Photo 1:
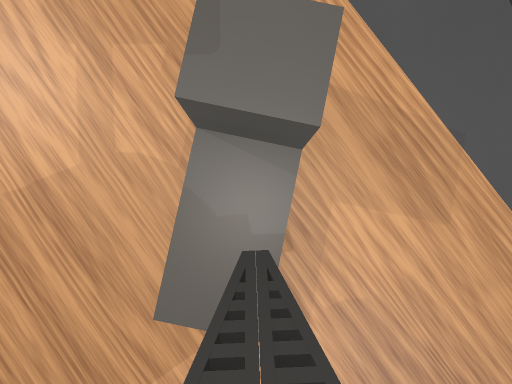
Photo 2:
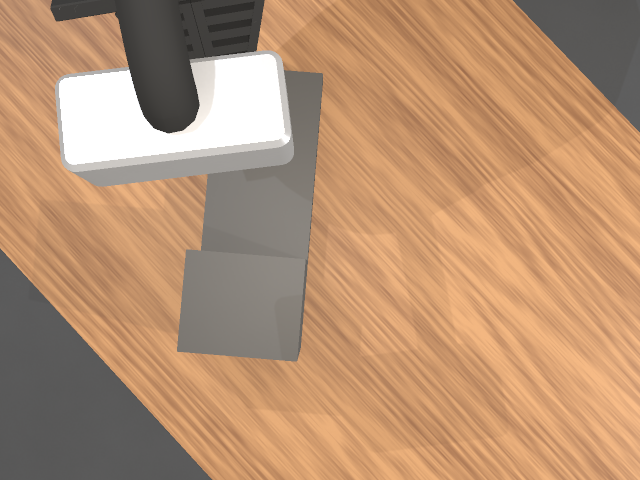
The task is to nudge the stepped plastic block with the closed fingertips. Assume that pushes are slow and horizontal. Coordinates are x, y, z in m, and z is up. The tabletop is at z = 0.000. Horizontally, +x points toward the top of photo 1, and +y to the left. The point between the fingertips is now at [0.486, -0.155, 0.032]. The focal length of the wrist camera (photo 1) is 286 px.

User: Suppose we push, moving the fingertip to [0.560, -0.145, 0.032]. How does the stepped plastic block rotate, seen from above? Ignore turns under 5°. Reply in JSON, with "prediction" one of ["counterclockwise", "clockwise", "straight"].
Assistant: {"prediction": "straight"}
